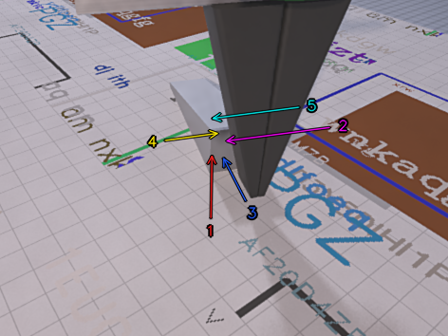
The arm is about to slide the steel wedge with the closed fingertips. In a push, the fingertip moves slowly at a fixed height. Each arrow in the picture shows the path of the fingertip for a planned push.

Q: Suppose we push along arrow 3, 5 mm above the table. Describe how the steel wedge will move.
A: It slides along with almost no turn.
